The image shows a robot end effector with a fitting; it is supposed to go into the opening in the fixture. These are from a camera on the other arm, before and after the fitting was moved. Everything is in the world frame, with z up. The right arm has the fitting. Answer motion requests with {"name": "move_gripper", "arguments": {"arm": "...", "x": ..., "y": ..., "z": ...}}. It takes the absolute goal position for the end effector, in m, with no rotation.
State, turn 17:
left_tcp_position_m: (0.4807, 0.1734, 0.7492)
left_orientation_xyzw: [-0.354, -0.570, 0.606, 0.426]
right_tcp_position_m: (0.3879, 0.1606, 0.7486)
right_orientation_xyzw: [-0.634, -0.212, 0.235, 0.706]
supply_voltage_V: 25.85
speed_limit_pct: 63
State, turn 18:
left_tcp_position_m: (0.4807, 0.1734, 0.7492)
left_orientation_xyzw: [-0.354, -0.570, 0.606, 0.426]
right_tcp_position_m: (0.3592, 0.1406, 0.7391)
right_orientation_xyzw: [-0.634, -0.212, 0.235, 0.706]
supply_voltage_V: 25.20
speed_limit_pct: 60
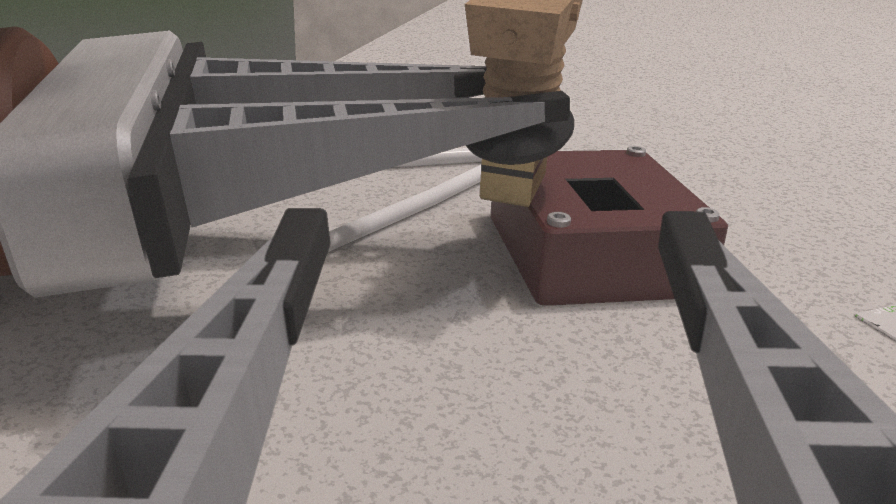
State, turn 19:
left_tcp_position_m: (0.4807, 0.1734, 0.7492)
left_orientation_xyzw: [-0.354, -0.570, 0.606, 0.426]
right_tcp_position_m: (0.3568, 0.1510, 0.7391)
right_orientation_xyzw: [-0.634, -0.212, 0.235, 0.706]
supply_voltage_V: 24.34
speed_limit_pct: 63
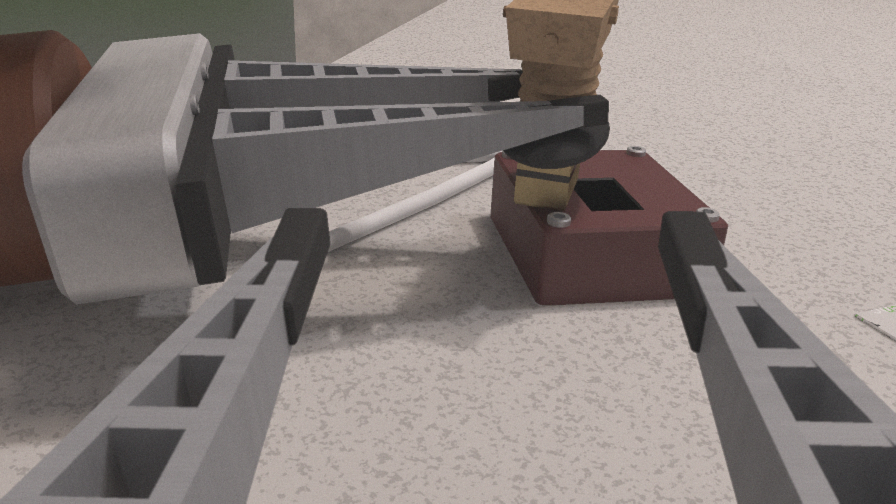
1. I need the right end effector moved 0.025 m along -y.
{"name": "move_gripper", "arguments": {"arm": "right", "x": 0.3568, "y": 0.1260, "z": 0.7391}}
